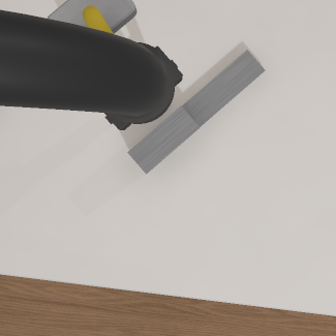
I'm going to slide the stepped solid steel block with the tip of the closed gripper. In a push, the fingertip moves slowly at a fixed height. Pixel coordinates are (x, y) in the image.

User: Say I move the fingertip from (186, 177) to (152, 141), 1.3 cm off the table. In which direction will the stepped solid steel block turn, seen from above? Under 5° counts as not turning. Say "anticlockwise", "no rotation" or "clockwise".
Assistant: clockwise
